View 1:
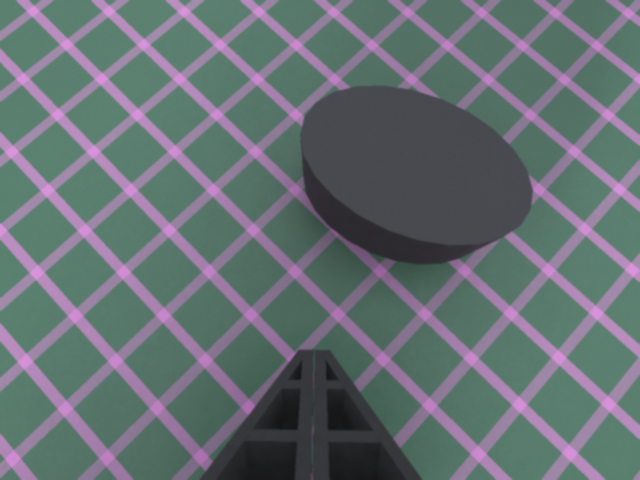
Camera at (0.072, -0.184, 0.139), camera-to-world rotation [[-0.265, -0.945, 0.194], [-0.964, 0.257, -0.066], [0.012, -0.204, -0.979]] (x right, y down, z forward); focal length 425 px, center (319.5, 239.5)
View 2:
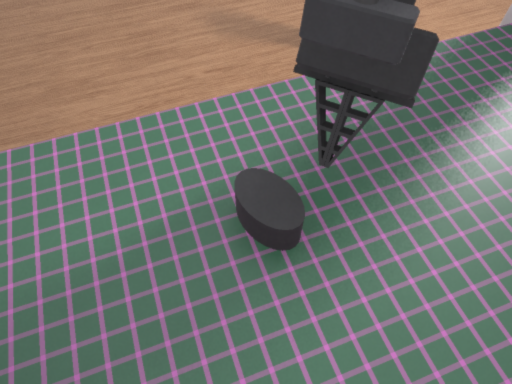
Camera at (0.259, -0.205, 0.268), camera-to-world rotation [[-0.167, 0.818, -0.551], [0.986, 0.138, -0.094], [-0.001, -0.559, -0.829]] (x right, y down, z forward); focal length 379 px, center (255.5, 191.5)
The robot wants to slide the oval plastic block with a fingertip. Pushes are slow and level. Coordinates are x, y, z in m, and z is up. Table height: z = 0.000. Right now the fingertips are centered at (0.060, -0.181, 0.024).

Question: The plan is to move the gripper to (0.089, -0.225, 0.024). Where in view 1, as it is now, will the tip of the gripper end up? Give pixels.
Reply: (439, 229)

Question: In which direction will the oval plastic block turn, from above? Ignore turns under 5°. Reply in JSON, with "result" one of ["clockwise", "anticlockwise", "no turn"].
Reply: {"result": "anticlockwise"}
